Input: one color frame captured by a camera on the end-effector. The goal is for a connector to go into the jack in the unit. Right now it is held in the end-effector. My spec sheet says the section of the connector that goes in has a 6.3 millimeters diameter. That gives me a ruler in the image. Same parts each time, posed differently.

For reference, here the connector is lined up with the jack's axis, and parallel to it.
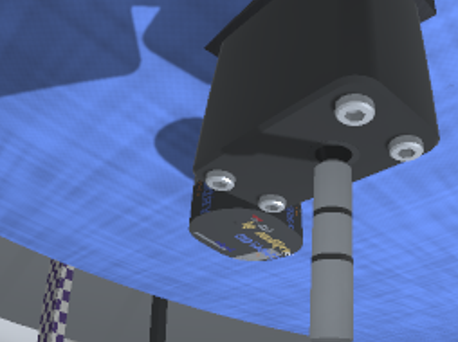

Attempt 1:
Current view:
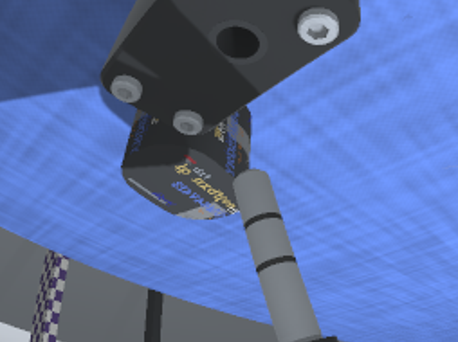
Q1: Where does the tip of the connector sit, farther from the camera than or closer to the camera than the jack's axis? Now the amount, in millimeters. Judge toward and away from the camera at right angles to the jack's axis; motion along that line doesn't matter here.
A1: Farther, 19.2 mm
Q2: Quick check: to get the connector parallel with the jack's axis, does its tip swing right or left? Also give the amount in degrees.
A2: Right, 19°
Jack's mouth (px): (237, 42)

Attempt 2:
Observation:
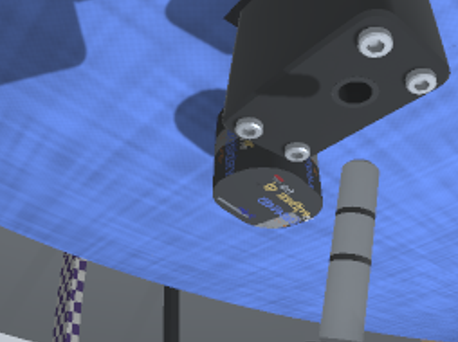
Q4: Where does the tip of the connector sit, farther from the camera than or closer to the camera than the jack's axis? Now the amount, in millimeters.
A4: 0.0 mm
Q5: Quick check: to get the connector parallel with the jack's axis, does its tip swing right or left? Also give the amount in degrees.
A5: Left, 10°
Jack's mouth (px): (355, 92)

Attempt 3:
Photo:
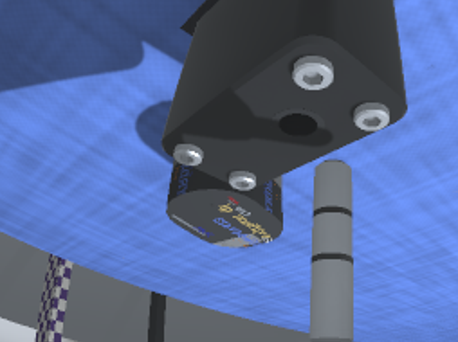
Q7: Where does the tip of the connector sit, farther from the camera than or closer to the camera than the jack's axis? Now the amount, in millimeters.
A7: Farther, 4.1 mm
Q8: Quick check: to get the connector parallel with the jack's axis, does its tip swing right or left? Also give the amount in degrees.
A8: 0°
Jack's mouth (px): (298, 125)
